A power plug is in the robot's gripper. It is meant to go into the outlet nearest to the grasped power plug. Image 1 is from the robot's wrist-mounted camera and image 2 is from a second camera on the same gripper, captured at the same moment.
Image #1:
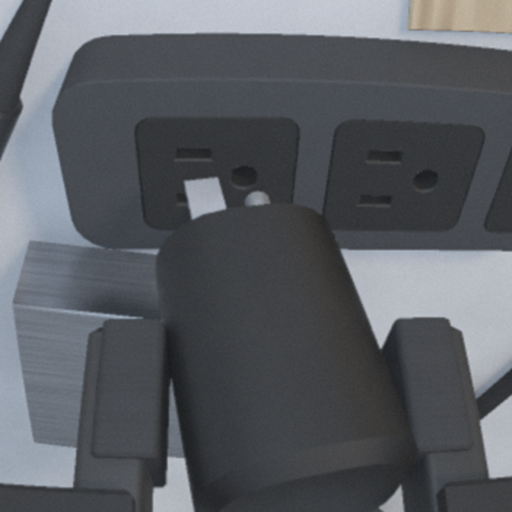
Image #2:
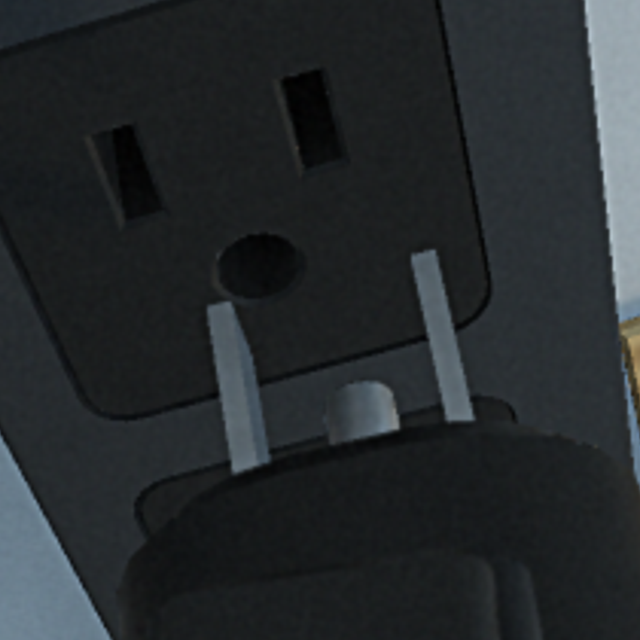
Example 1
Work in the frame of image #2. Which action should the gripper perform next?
Swing the power plug's rear end 10° toward the camera, pivoting on its tip. Shift the power plug 4.7 mm left and 1.6 mm toward the camera. Then push it straight in.
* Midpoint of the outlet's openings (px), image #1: [217, 177]
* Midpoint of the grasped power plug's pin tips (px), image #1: [226, 202]
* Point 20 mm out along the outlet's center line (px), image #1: [217, 241]
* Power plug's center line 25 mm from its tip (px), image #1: [254, 300]
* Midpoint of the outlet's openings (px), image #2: [238, 208]
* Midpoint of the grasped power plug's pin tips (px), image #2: [341, 348]
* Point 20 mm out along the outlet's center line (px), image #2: [280, 420]
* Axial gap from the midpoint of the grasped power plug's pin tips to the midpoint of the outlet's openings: 13.5 mm
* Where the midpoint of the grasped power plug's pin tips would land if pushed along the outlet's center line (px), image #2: [309, 211]
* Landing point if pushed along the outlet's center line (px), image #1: [226, 160]
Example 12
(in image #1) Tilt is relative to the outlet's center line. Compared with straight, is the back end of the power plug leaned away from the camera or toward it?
Away from the camera
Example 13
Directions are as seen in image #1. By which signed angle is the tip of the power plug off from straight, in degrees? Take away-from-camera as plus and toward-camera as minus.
-2°
